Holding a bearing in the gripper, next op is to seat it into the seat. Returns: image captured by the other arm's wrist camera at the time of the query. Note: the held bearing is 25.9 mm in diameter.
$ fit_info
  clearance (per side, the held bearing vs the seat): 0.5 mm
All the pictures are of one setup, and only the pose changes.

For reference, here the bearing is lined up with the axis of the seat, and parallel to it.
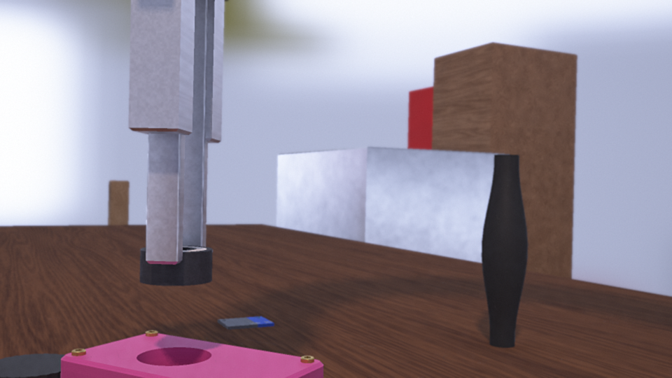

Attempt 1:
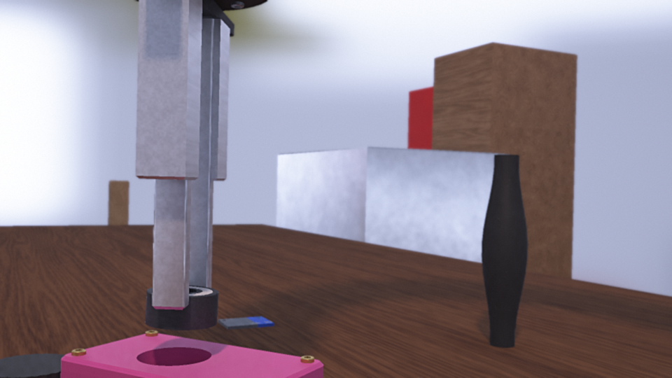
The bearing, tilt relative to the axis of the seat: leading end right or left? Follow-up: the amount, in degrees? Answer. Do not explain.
left, 2°
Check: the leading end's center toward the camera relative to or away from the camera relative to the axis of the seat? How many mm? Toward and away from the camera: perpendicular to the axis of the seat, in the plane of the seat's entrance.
0 mm
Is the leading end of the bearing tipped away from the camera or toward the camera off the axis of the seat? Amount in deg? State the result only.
0°

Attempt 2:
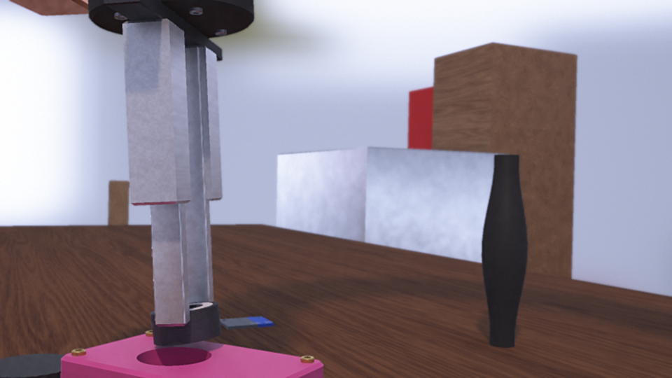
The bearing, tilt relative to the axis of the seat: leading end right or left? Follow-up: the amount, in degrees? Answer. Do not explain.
right, 8°
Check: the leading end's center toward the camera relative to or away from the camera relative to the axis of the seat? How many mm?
away, 13 mm
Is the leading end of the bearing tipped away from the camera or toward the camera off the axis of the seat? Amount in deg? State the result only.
toward, 3°

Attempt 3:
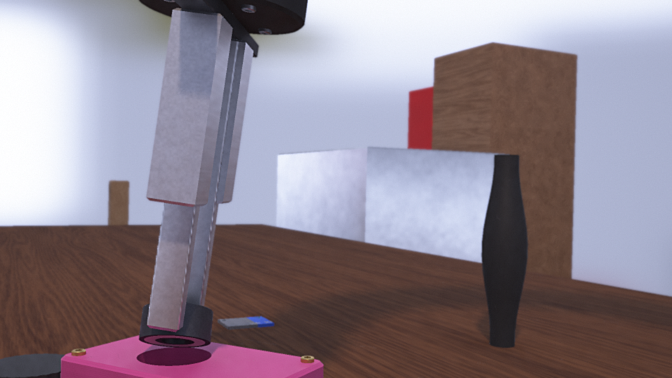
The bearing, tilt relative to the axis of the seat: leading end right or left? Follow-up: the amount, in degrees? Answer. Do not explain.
left, 5°
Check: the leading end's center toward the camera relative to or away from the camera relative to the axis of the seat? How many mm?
0 mm
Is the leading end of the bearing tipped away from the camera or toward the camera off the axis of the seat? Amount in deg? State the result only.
toward, 23°

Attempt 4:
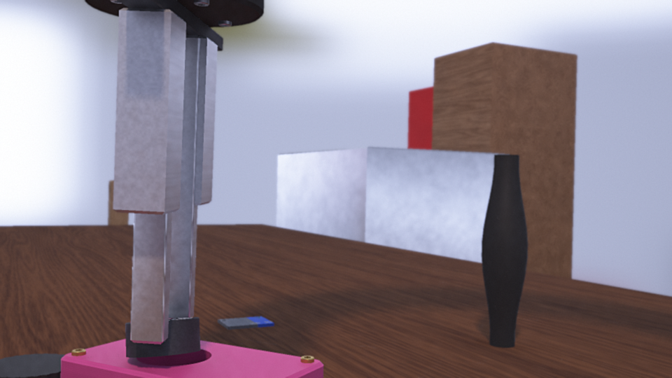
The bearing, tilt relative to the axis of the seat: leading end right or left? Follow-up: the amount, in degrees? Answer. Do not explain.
right, 3°
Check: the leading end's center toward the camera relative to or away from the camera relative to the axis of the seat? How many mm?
toward, 6 mm
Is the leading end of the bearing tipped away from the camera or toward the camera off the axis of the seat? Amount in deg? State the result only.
toward, 10°
